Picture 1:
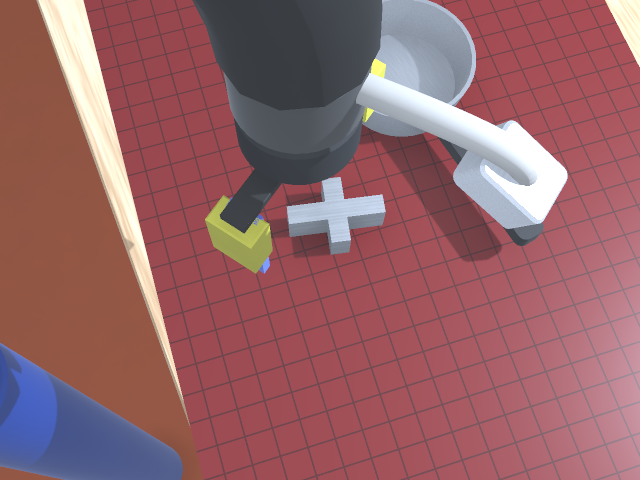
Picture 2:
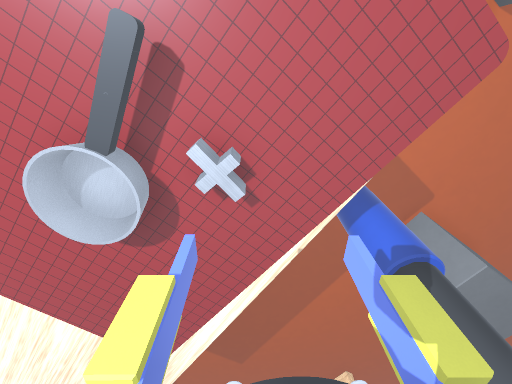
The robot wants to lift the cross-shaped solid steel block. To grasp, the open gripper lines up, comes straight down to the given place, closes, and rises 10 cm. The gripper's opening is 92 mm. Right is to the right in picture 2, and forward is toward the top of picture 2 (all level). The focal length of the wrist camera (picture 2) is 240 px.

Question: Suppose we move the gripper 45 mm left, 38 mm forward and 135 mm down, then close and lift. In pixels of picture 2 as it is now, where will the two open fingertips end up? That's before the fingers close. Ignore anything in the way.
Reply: (175, 135) and (264, 136)

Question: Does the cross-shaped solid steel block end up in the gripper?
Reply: No.

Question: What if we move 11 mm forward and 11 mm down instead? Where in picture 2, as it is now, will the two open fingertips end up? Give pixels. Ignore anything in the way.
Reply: (197, 221) and (343, 222)

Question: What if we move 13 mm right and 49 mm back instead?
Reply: (222, 302) and (352, 302)

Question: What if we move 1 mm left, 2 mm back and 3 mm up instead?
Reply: (194, 253) and (345, 253)

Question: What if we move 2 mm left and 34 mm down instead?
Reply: (203, 217) and (327, 218)

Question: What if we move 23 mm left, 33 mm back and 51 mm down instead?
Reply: (185, 239) and (292, 239)

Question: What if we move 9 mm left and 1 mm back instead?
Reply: (181, 248) and (331, 249)

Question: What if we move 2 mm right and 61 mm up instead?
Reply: (169, 351) and (407, 350)

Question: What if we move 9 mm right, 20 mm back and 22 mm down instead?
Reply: (218, 248) and (343, 249)
